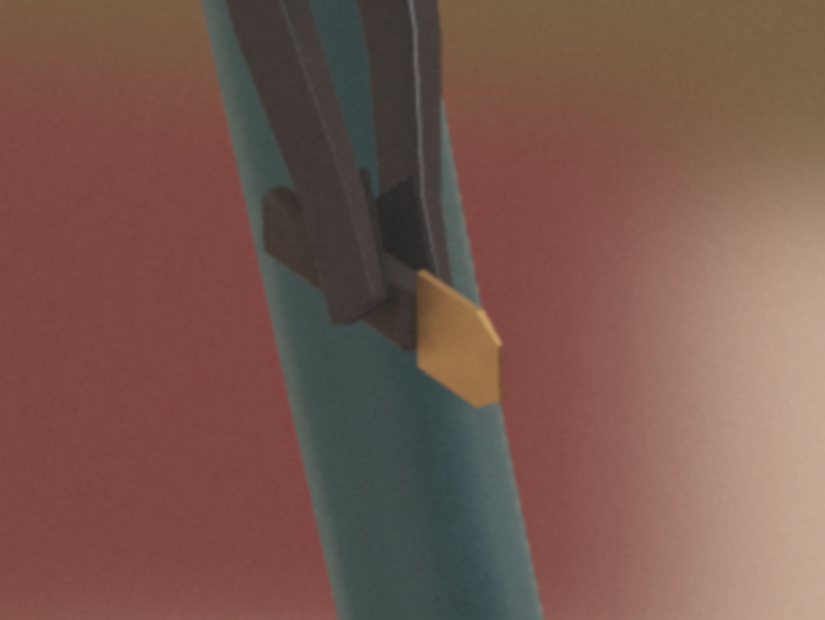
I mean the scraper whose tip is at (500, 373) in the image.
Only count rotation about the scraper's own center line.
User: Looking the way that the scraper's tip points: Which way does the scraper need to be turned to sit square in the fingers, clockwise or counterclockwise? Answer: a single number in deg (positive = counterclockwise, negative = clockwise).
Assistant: 19

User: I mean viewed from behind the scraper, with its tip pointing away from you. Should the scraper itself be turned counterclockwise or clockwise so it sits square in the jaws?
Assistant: counterclockwise

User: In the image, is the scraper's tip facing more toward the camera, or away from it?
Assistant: toward
